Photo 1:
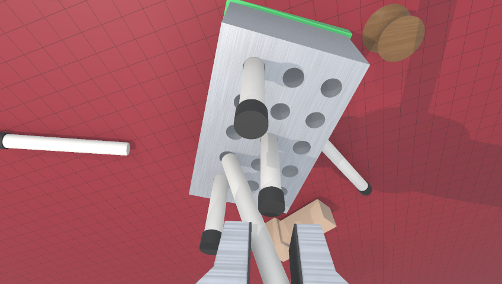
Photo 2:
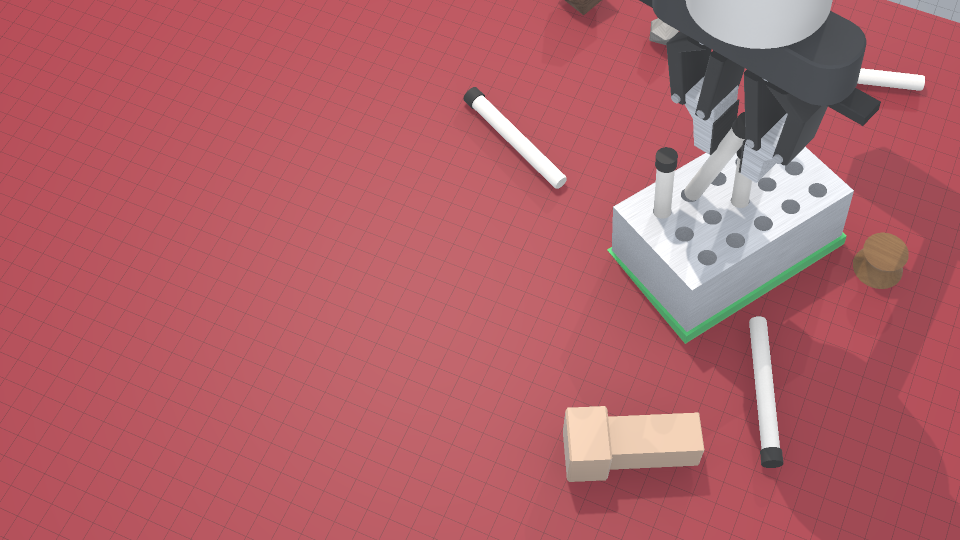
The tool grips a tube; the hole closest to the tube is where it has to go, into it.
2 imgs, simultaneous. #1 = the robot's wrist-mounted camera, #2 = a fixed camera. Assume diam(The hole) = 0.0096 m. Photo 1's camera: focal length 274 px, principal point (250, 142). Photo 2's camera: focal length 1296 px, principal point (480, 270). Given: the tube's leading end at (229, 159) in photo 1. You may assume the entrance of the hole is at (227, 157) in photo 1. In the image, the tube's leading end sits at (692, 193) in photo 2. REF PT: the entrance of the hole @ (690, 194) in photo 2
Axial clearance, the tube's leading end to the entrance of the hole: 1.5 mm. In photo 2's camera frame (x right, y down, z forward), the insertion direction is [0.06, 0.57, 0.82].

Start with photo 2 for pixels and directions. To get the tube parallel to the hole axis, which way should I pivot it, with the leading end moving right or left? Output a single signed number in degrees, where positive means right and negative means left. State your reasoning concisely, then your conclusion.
Leading end at (692, 193)
50 mm back along its center line: (725, 150)
If it were straight, that would be at (699, 129)
The difference has a component of 28.6 px right
At about 2.08 px/mm, that's 28.6 / 2.08 = 13.8 mm
Its back end leans asin(13.8 / 50) = 16° that way, so its leading end points left
Answer: 16
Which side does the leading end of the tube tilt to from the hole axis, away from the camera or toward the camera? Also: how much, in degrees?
away, 11 degrees
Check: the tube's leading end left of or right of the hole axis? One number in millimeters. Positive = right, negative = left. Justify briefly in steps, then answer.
Leading end at (692, 193), hole at (690, 194)
Gap along the axis ≈ 1.5 mm
Pushed straight in, it lands at (691, 195)
Its miss has a component of 1.9 px right
Scale that way ≈ 1.94 px/mm
Offset = 1.9 / 1.94 = 1.0 mm
Answer: 1.0
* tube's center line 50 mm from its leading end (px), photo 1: (258, 236)
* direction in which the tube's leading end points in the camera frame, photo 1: [-0.31, -0.60, 0.74]
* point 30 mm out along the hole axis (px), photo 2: (694, 157)
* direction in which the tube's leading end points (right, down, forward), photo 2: [-0.18, 0.36, 0.92]
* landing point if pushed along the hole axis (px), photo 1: (229, 157)
